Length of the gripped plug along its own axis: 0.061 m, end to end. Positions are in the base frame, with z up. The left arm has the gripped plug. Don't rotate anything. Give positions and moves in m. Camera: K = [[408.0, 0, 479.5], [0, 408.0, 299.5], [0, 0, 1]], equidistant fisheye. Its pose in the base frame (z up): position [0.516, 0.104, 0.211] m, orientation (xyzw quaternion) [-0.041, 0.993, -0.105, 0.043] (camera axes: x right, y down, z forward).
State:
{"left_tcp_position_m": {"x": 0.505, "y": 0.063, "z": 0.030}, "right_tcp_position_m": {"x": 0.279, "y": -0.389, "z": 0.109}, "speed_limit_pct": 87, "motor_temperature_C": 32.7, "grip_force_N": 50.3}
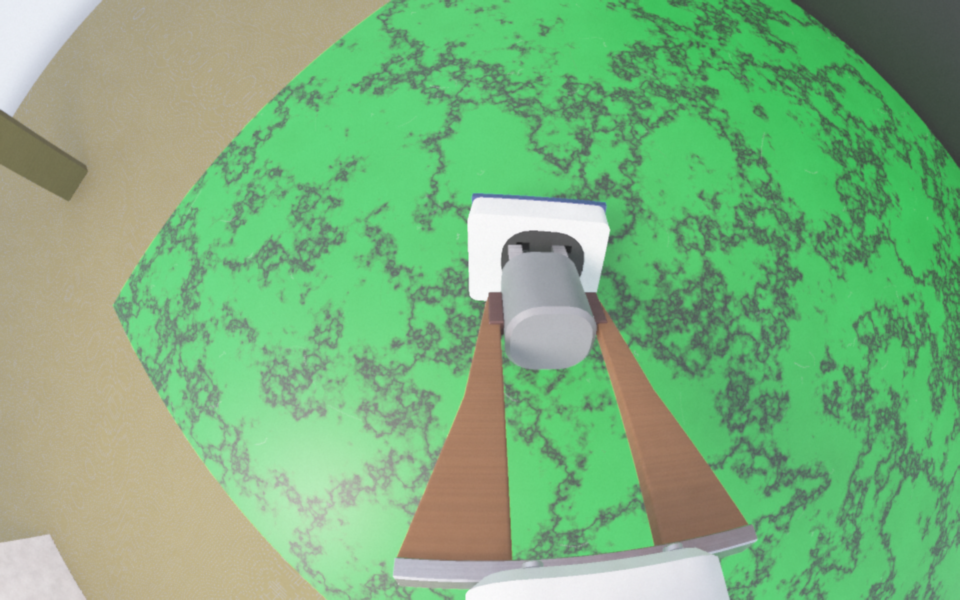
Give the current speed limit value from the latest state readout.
87%
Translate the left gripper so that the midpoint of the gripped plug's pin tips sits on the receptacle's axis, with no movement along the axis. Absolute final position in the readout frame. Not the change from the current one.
{"x": 0.501, "y": 0.064, "z": 0.029}
